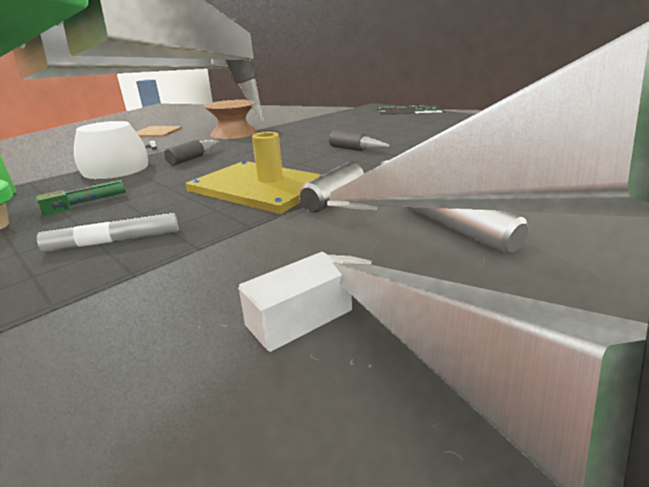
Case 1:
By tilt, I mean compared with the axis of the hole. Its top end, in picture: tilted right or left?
left

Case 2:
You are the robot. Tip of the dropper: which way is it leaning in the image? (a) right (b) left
a

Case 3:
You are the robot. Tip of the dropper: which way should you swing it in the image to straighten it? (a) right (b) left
b

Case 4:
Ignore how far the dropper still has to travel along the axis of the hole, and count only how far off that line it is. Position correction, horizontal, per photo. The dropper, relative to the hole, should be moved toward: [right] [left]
Right

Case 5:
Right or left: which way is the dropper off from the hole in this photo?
It's off to the left.
